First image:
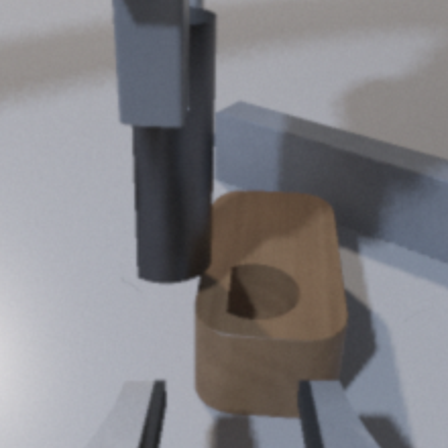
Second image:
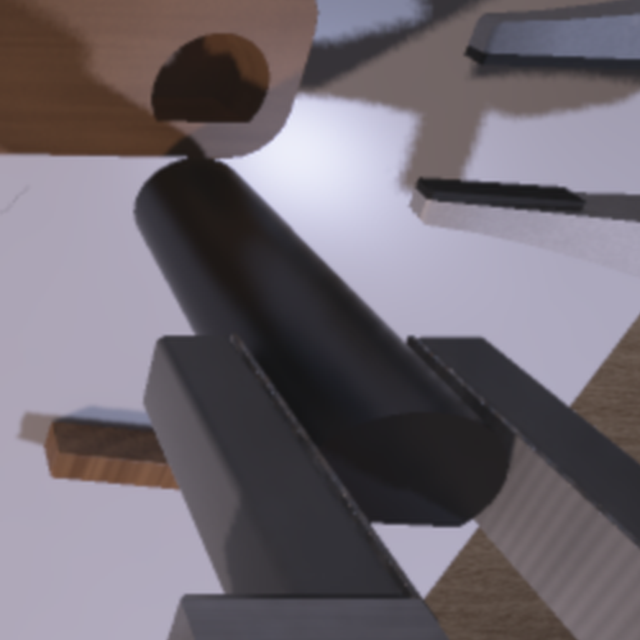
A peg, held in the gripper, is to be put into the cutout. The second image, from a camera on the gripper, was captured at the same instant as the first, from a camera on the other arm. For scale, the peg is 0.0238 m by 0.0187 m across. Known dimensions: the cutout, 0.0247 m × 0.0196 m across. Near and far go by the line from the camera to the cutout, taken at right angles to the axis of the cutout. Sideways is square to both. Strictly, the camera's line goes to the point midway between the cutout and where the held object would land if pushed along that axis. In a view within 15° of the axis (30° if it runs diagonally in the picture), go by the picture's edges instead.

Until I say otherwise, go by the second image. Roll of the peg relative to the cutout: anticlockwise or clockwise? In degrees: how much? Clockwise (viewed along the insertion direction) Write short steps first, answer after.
Across its tip, its midline runs from (134, 204) to (244, 207)
Matched to the cutout, that would run from (134, 203) to (244, 208)
So it's rolled about 1° anticlockwise
=> anticlockwise, 1°
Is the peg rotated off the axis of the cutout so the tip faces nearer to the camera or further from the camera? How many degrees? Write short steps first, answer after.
If it were straight, the peg would be seen about 38° from end-on
It's seen about 36° from end-on
Its back end leans 38 - 36 = 2° nearer to the camera, so its tip points further from the camera
=> further, 2°
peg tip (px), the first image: (168, 259)
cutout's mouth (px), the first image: (255, 290)
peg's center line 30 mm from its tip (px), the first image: (167, 158)
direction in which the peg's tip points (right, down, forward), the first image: [-0.03, 0.90, 0.43]
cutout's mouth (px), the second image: (210, 90)
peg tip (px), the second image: (189, 206)
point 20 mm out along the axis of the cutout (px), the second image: (259, 125)
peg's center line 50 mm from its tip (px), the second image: (317, 380)
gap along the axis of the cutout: 6.9 mm
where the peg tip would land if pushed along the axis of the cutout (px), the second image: (176, 191)
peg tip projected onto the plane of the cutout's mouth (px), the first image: (168, 279)
